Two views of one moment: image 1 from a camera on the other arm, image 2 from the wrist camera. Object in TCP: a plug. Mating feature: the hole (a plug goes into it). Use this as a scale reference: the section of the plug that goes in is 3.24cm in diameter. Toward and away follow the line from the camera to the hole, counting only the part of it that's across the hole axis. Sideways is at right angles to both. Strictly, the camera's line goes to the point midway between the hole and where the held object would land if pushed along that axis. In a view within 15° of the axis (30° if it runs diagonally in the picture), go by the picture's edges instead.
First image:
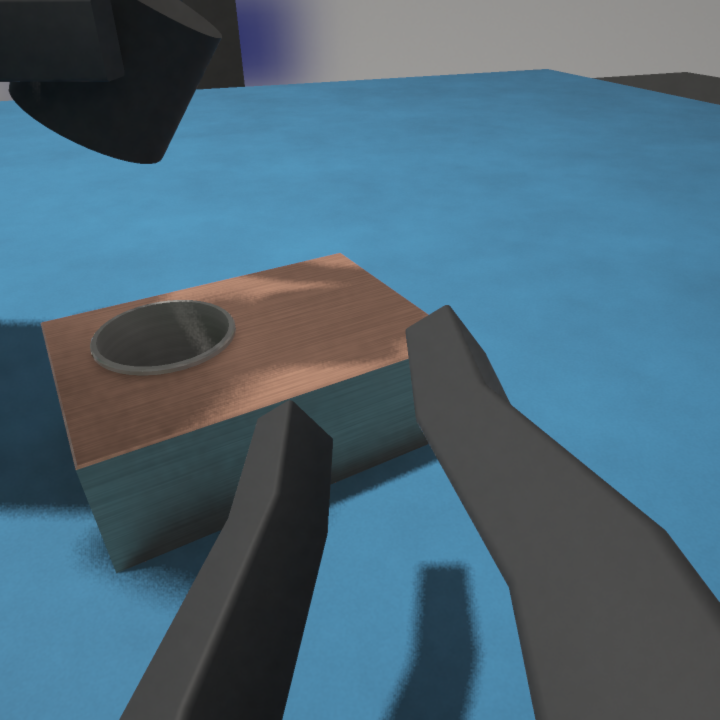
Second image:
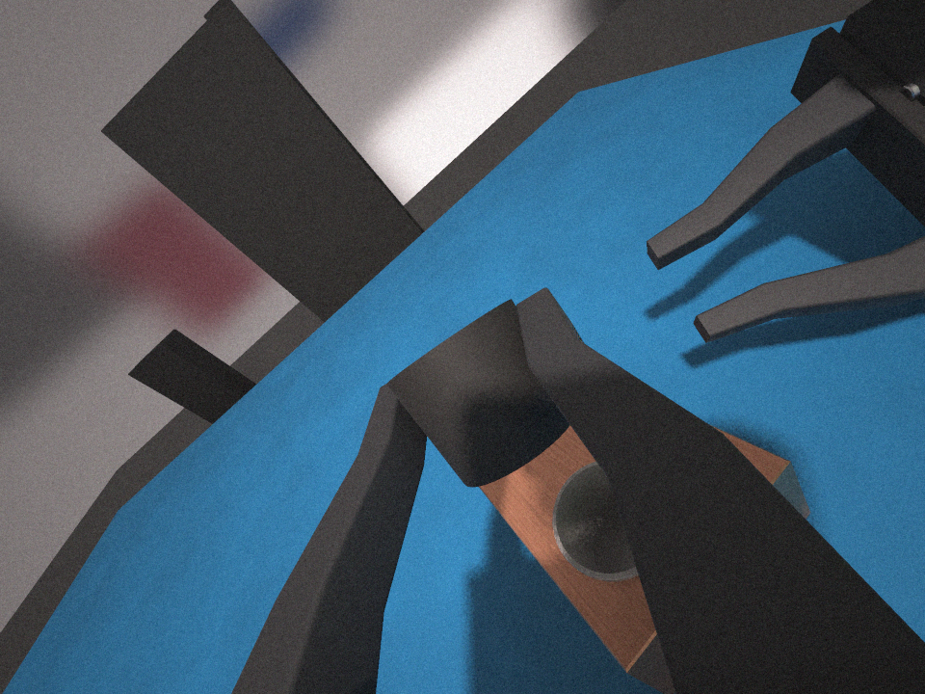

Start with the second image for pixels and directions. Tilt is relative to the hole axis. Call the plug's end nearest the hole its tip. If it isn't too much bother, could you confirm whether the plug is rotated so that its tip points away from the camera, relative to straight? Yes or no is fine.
No
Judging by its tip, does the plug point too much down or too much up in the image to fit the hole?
down
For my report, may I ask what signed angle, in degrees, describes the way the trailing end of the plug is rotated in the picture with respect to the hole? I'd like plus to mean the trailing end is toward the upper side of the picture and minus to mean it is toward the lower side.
+11°
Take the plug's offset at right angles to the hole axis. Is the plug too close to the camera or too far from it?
Too close
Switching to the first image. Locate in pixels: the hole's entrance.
(164, 331)
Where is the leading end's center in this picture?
(91, 122)
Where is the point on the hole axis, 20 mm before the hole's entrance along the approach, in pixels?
(147, 259)
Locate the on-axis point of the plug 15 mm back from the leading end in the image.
(114, 52)
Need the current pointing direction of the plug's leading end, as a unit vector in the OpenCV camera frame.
[-0.51, 0.73, 0.45]
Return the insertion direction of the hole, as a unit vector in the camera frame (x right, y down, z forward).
[0.01, 0.83, 0.56]
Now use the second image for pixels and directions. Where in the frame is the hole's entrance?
(605, 513)
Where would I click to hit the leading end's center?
(518, 443)
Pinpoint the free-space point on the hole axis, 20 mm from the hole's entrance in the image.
(575, 483)
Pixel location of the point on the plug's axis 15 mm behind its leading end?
(481, 389)
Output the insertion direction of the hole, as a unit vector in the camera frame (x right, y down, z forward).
[0.60, 0.63, 0.49]
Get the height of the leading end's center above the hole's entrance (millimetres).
50.6
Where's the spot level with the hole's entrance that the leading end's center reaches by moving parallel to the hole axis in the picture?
(609, 530)
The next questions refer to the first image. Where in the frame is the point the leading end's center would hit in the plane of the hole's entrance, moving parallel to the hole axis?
(144, 330)
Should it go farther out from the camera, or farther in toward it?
Farther in toward the camera, 2.5 mm.
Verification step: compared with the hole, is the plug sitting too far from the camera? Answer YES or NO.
YES
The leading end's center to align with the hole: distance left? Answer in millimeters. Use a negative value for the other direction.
-4.8
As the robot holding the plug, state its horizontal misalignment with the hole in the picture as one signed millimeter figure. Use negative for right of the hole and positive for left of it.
+4.8 mm
